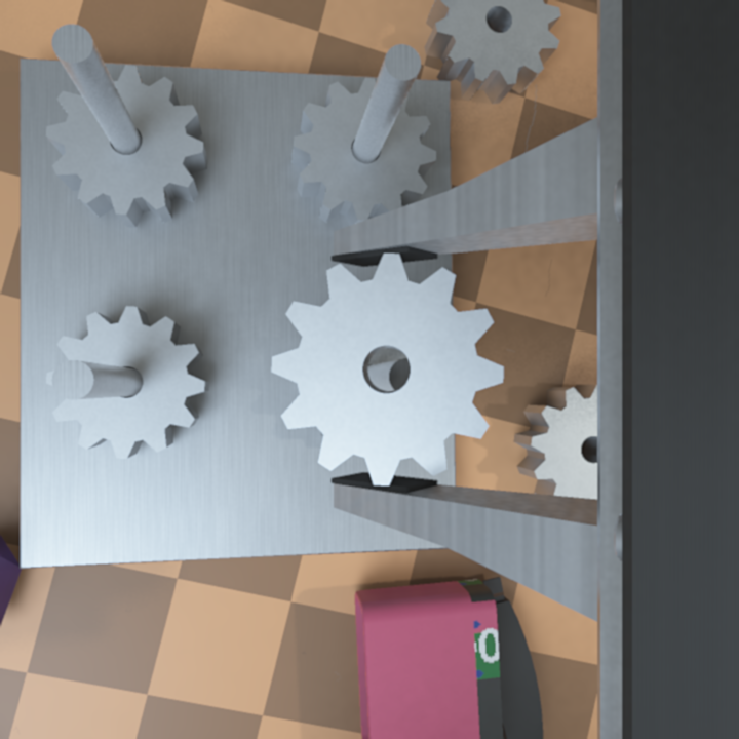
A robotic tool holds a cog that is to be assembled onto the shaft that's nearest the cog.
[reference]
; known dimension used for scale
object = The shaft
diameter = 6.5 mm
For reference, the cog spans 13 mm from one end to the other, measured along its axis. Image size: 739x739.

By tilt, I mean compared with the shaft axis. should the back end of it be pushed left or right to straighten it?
right
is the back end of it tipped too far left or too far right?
left
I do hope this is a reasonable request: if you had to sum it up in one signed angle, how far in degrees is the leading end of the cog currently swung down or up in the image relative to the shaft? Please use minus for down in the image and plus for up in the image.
+2°
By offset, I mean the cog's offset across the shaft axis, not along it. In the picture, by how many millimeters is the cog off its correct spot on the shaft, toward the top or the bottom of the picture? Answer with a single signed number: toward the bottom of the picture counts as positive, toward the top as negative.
-1.1 mm
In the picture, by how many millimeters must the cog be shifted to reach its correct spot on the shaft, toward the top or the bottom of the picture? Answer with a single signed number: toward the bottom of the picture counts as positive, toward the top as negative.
+1.1 mm
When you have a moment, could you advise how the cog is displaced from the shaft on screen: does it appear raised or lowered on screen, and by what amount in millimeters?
Raised, 1.1 mm
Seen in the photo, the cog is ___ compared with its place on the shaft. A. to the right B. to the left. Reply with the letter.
B
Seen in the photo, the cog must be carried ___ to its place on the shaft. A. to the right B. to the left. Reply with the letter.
A
